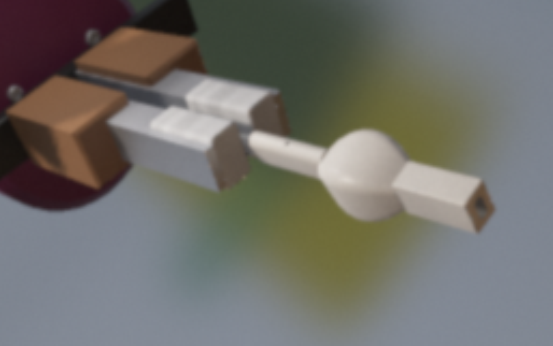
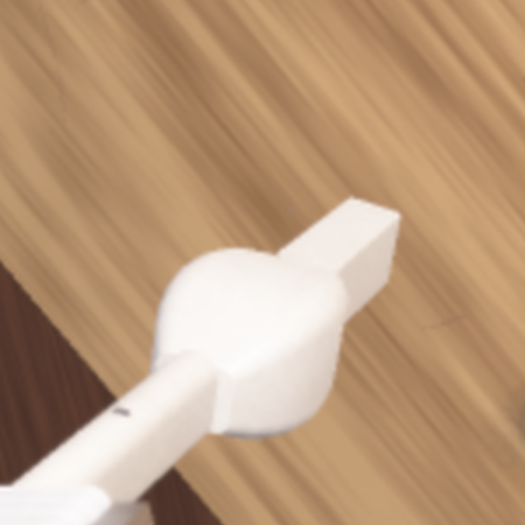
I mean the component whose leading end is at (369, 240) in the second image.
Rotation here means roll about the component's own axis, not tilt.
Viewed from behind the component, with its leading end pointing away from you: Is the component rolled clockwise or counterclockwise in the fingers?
Clockwise

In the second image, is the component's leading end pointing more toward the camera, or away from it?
Away

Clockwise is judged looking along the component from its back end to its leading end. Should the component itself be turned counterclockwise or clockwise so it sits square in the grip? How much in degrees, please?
Counterclockwise, 19°
